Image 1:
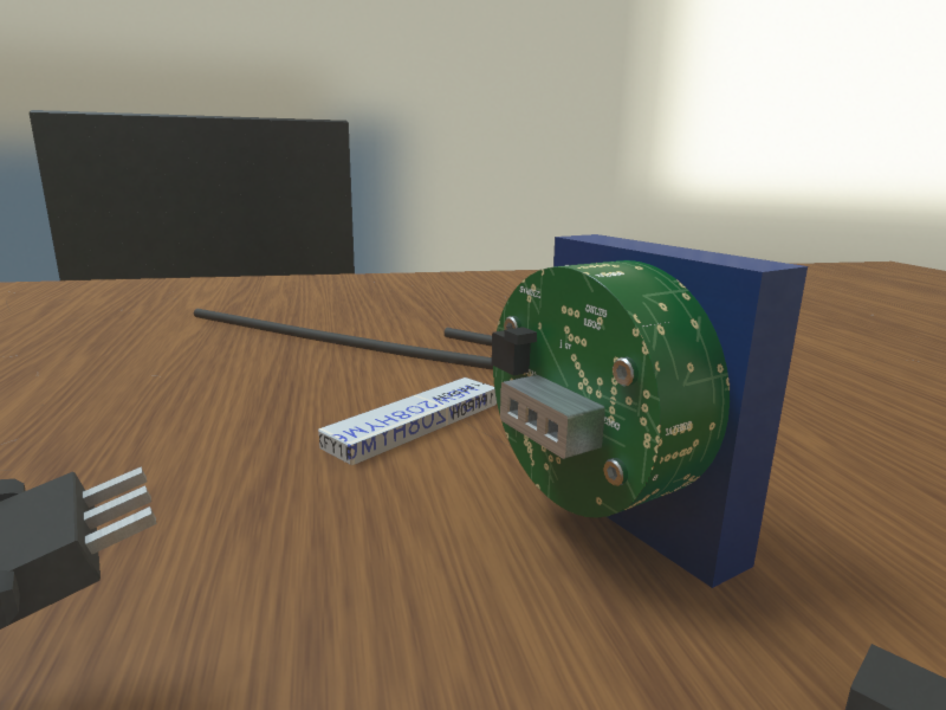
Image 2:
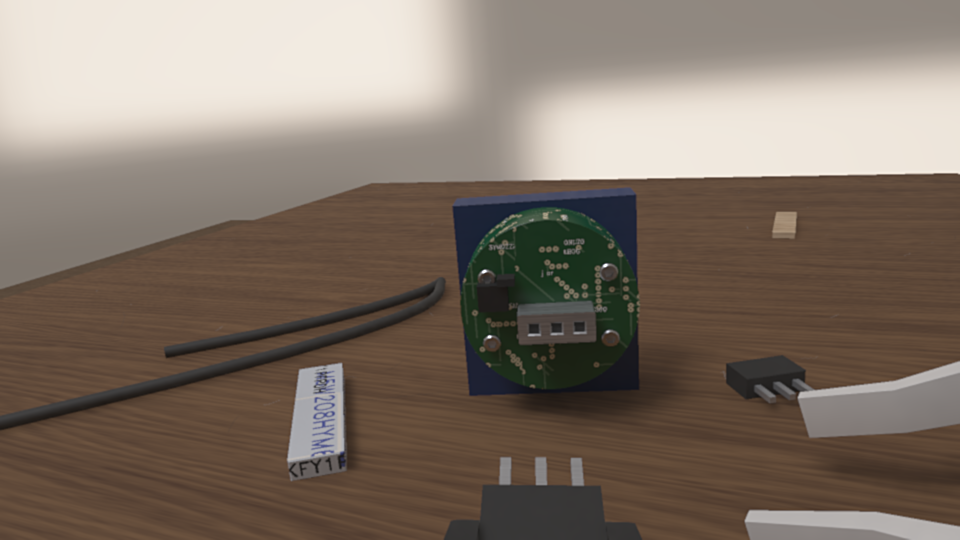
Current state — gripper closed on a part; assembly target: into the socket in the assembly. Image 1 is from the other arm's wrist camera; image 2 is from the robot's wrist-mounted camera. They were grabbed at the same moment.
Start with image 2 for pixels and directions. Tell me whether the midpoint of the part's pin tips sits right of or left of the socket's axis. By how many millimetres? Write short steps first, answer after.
Leading end at (540, 461), socket at (556, 328)
Gap along the axis ≈ 85.1 mm
Pushed straight in, it lands at (538, 328)
Its miss has a component of 18.1 px left
Scale that way ≈ 2.86 px/mm
Offset = 18.1 / 2.86 = 6.3 mm
Final answer: Left, 6.3 mm

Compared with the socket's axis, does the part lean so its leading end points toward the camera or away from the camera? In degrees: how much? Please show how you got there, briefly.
If it were straight, the part would be seen about 32° from end-on
It's seen about 47° from end-on
Its back end leans 47 - 32 = 15° away from the camera, so its leading end points toward the camera
Final answer: Toward, 15 deg
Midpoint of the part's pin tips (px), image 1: (148, 493)
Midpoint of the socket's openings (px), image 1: (531, 418)
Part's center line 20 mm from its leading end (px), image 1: (28, 547)
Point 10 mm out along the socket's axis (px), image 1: (498, 426)
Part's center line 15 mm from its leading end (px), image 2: (541, 515)
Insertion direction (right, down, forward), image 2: [0.08, -0.28, 0.96]
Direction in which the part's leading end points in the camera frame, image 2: [0.06, -0.51, 0.86]
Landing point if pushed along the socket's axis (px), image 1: (516, 408)

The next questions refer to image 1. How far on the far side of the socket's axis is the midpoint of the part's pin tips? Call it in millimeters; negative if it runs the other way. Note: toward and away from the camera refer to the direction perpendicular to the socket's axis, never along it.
5.4

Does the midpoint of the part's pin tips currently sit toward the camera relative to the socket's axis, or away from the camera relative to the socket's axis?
Away

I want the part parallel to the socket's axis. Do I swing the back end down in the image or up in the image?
Up

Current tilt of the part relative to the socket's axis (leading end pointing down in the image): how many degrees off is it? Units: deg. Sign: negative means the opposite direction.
-13
